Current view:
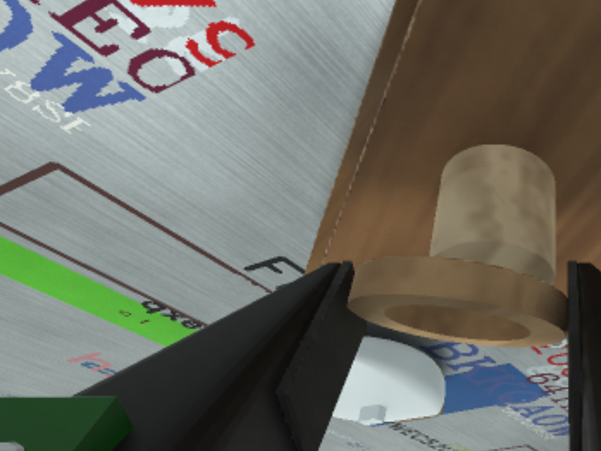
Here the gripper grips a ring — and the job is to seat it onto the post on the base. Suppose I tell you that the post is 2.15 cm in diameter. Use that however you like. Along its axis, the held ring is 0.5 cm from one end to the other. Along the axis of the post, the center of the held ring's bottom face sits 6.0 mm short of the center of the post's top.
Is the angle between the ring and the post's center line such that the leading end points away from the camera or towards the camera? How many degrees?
towards, 16°

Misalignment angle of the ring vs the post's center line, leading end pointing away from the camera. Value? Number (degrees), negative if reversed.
-16

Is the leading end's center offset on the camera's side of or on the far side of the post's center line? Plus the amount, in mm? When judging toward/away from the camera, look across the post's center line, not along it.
camera's side, 6 mm

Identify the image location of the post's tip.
x=491, y=278

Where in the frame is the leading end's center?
x=464, y=290

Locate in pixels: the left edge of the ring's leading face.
x=357, y=274

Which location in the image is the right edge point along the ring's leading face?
x=567, y=305

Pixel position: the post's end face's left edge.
x=426, y=272

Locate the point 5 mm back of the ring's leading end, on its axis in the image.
x=458, y=322

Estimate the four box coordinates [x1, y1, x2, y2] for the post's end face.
[427, 241, 554, 309]

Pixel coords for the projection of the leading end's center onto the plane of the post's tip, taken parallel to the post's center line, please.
x=467, y=257
